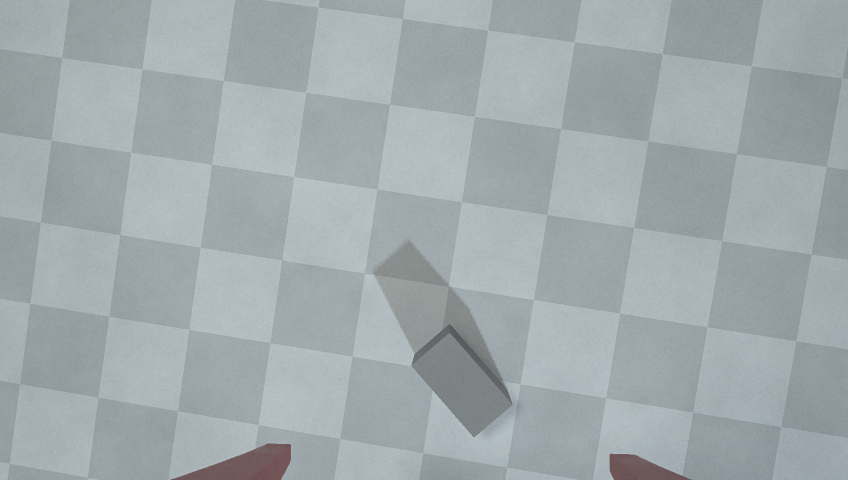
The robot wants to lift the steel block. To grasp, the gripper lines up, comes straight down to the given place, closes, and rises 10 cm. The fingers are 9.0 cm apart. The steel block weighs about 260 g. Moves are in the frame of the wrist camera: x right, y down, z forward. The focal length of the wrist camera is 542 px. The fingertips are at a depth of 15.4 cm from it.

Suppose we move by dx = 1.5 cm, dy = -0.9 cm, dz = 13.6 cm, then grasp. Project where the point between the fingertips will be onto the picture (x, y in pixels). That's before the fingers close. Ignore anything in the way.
(464, 338)

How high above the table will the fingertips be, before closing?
1.5 cm

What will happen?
It slips out as the fingers close.
